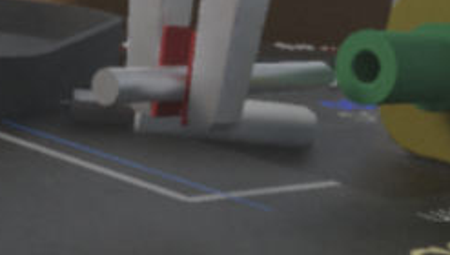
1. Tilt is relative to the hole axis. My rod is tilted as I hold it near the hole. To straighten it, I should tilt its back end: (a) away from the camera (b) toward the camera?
a
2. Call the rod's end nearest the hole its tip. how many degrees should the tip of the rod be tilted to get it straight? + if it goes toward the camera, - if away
+4°
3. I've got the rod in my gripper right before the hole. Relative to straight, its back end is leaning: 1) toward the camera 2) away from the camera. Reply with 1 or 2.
1
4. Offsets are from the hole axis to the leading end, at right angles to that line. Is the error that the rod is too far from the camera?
Yes
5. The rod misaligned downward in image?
Yes
